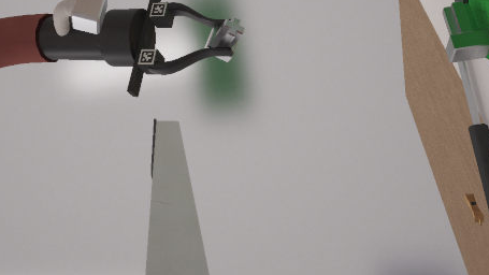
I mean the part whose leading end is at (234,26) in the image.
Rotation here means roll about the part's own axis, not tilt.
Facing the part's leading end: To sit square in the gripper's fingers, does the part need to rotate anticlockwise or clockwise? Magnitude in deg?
11 deg anticlockwise
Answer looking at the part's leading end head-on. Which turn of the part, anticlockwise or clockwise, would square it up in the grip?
Anticlockwise
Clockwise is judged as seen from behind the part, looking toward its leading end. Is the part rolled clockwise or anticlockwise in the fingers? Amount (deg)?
11 deg anticlockwise
